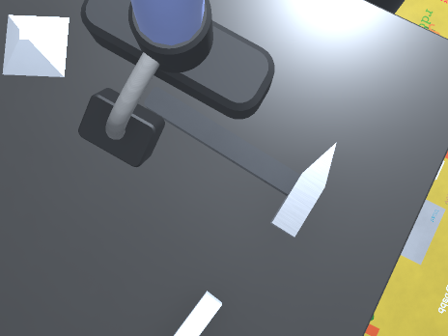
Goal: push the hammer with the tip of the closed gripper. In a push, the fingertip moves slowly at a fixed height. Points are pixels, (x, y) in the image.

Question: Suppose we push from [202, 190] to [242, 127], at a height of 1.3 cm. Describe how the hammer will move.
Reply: It slides, and turns clockwise by about 25° (seen from above).

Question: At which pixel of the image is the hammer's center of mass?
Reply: [294, 189]

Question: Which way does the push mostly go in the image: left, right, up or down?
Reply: up
